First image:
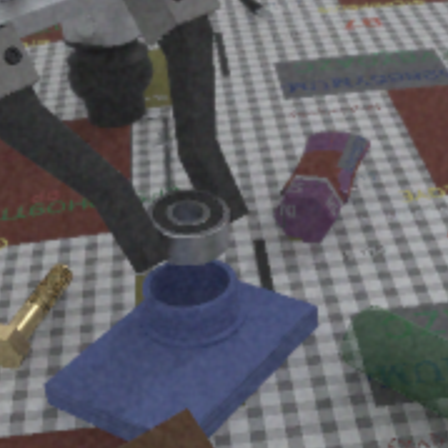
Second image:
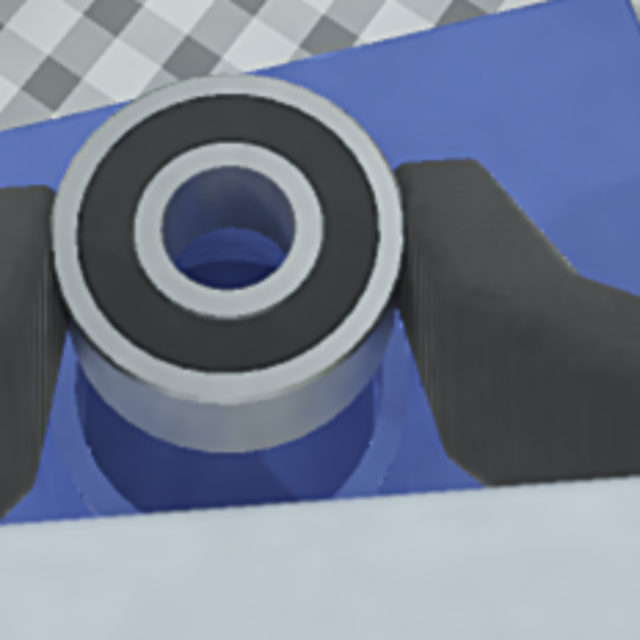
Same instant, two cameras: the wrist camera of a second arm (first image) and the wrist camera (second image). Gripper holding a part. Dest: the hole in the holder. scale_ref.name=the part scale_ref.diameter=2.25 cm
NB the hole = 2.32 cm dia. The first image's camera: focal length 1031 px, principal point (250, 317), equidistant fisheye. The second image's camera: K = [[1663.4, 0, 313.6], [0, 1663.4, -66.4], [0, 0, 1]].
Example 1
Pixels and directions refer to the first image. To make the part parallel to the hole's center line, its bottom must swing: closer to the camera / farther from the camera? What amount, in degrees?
6° closer

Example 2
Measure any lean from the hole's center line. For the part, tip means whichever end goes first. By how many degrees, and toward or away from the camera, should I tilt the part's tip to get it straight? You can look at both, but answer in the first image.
6 degrees, toward the camera.

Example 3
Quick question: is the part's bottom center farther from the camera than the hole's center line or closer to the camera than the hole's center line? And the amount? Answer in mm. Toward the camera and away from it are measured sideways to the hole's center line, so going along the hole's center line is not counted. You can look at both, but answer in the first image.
2.3 mm closer

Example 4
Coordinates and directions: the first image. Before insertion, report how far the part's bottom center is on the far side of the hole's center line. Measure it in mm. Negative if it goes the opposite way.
-2.3

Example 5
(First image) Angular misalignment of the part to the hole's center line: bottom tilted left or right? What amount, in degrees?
5° left

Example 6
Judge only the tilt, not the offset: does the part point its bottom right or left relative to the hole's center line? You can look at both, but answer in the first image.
left
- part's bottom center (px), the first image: (188, 240)
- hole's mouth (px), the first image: (189, 282)
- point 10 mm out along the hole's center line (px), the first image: (185, 253)
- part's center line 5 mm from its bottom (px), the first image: (188, 225)
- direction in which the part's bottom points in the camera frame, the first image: [-0.02, 0.74, 0.67]
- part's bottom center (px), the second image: (231, 286)
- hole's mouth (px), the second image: (229, 376)
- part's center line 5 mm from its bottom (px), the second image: (230, 256)
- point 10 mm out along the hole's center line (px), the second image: (228, 345)
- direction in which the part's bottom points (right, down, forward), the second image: [-0.02, 0.57, 0.82]
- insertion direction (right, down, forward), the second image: [-0.04, 0.45, 0.89]
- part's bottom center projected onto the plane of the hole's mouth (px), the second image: (232, 341)
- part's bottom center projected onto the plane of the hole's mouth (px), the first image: (194, 286)

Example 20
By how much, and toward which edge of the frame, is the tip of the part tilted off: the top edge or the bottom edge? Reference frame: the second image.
8° toward the bottom edge

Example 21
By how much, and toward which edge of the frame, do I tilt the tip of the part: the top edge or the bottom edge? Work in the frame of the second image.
8° toward the top edge
